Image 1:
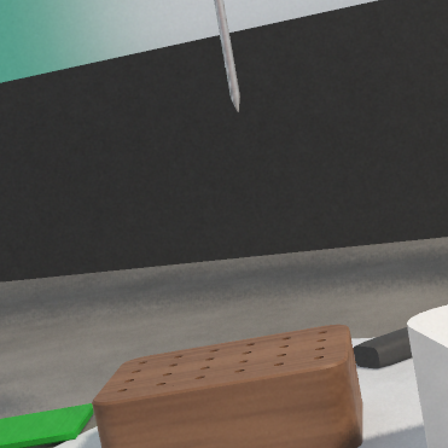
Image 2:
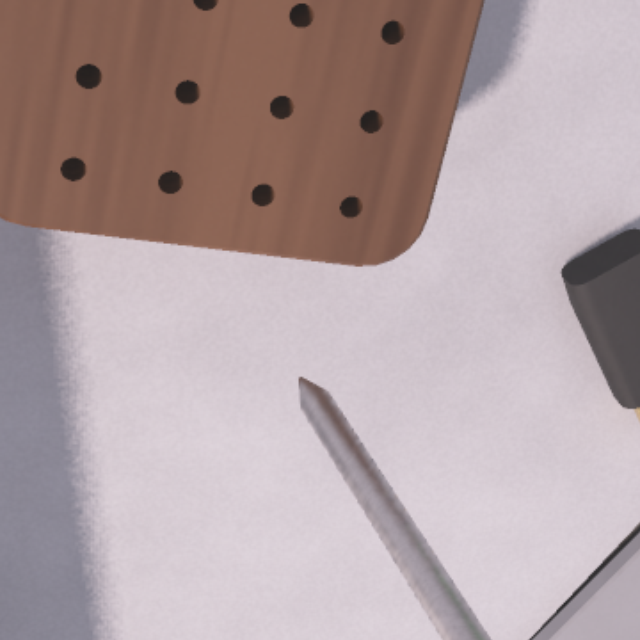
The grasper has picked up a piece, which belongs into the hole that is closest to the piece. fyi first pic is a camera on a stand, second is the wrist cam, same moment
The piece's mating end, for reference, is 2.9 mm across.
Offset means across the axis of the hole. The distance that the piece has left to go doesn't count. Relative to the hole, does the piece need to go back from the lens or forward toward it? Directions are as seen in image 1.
Back from the lens, 1.7 mm.
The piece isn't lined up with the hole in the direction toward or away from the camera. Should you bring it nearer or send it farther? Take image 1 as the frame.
Farther
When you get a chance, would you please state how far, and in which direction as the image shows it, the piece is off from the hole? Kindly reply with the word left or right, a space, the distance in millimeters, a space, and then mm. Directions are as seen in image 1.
right 0.8 mm
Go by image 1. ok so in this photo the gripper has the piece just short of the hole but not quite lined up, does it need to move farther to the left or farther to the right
farther to the left
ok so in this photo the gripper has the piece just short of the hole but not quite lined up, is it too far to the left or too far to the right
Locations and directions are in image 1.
too far to the right
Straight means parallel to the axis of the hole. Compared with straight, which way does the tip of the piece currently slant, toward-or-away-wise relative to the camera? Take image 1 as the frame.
Toward the camera
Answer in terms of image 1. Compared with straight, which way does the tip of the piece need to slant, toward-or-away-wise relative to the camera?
Away from the camera
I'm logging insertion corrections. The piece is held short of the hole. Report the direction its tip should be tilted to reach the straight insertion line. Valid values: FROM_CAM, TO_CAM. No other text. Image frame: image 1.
FROM_CAM
